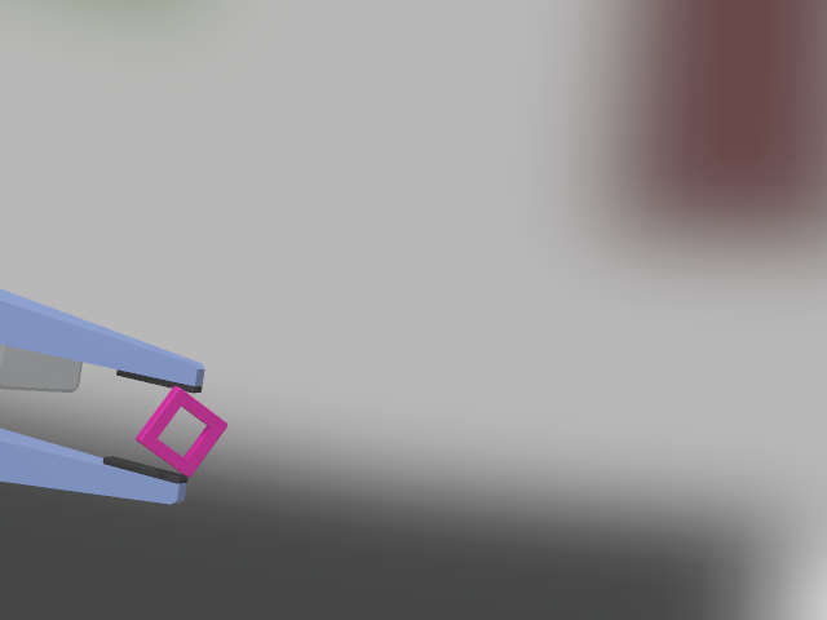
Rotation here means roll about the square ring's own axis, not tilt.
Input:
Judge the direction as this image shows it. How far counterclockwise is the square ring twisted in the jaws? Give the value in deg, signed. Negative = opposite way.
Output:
-29
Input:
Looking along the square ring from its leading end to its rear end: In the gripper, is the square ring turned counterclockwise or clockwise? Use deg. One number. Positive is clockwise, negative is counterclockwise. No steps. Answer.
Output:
29
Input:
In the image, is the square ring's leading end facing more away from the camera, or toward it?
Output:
toward
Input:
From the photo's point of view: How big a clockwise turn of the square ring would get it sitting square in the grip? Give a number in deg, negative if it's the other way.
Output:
-29
